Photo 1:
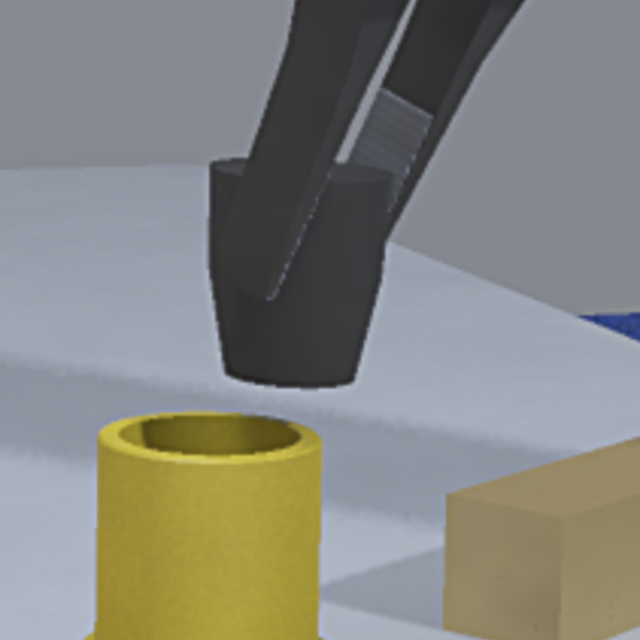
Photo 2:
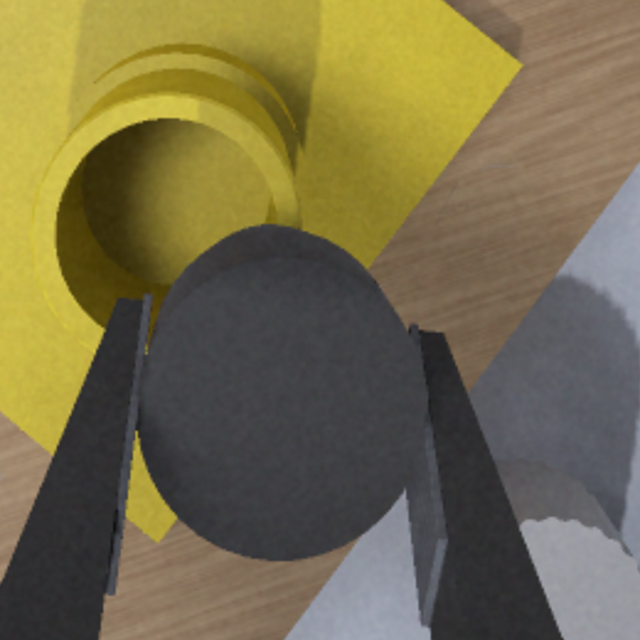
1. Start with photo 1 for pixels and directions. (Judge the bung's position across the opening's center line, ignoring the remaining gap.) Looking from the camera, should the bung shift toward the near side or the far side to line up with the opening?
Near side

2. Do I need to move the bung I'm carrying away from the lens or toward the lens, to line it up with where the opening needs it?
I need to move it toward the lens.

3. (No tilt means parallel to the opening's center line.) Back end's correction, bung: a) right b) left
b

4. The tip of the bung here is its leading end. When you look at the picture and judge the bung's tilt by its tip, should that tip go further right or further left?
The tip should go further right.

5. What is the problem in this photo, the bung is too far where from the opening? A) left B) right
B
